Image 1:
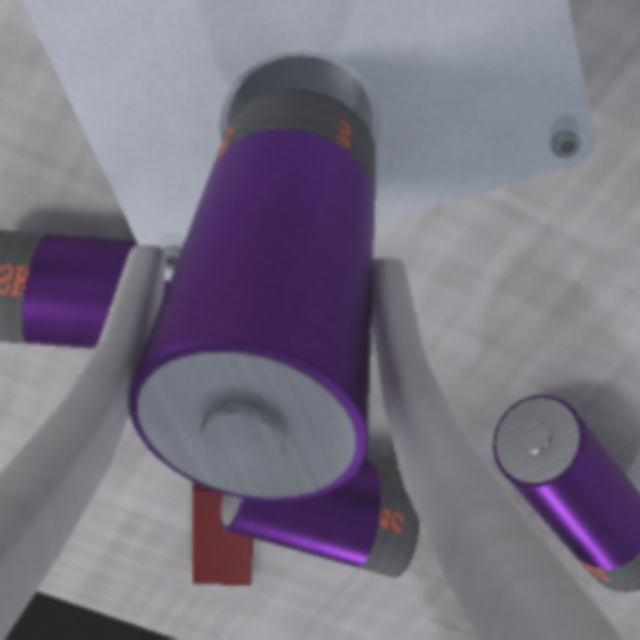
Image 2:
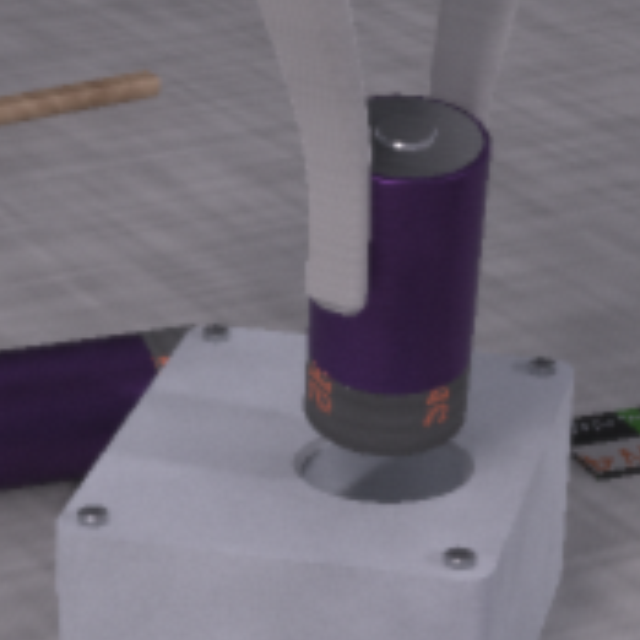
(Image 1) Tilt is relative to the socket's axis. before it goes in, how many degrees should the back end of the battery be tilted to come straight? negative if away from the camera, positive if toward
+7°
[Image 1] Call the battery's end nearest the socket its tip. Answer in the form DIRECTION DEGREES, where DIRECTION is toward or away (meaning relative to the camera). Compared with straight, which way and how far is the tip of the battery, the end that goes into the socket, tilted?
toward 7
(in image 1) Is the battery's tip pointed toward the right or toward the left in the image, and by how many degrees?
Toward the right, 9°
